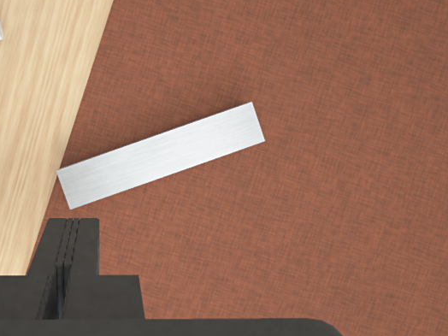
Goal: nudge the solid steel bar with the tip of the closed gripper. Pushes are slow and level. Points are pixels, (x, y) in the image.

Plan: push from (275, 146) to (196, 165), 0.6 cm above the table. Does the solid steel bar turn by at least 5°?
No.
